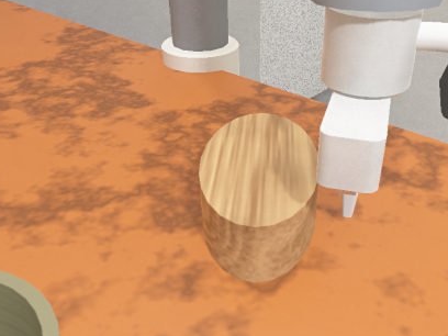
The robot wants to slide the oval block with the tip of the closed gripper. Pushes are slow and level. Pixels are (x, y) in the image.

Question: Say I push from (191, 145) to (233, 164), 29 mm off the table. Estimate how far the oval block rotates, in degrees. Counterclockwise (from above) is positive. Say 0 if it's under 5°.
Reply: 0
